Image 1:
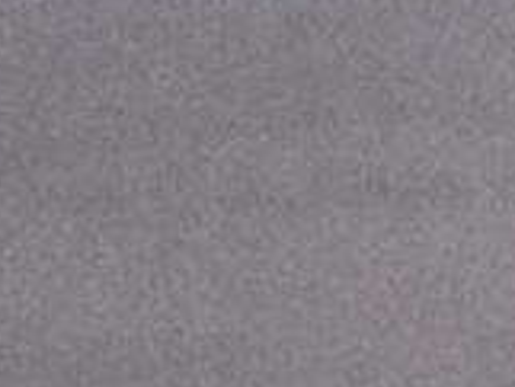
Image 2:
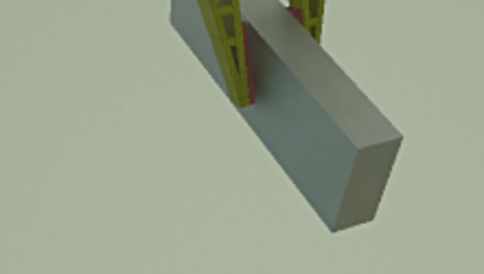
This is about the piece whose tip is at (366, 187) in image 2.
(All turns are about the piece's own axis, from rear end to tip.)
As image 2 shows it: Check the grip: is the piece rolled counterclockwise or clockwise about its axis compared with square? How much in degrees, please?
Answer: 4 degrees clockwise
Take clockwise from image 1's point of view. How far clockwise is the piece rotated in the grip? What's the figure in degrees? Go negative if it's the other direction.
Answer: -4
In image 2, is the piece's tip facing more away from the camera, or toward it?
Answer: Toward
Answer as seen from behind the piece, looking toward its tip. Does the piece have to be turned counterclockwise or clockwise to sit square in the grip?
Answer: Clockwise
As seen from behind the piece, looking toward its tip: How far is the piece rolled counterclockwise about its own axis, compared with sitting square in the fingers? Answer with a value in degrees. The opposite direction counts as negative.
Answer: 4
